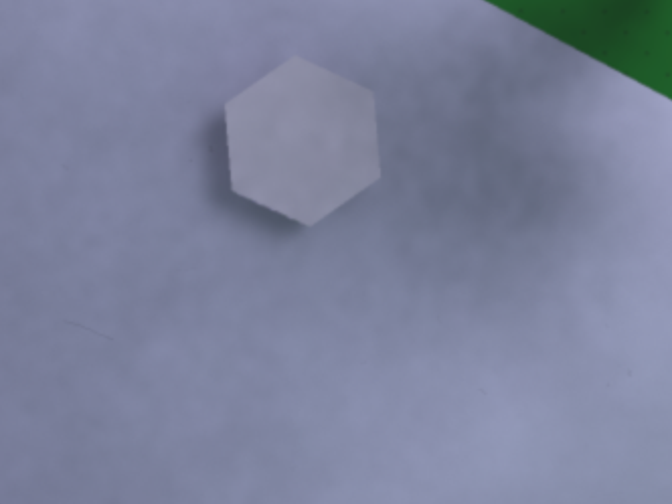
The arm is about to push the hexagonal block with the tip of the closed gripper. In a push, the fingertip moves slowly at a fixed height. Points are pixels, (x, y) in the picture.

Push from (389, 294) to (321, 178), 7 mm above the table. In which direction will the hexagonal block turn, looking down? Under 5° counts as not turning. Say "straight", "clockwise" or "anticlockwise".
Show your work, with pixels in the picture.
In the picture, it goes mostly up.
The center of mass is at (301, 143).
The push's line passes through the center of mass.
Pushing up, through the center of mass, slides it with almost no turn.
Answer: straight
